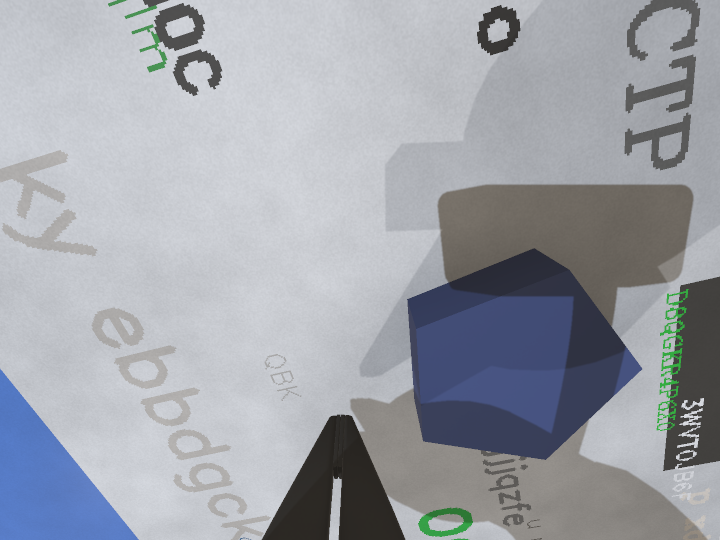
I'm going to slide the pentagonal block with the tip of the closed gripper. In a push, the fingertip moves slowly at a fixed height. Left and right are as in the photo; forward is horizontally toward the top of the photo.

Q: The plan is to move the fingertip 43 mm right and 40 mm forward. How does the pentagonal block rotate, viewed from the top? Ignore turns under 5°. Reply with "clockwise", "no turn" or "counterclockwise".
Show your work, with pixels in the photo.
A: The push goes from (341, 420) to (476, 322).
In the photo, it goes mostly right.
The center of mass is at (505, 361). Projected to the push's height, it's at (508, 366).
The push's line passes above the center of mass.
Pushing right, above the center of mass, turns it clockwise.
Answer: clockwise
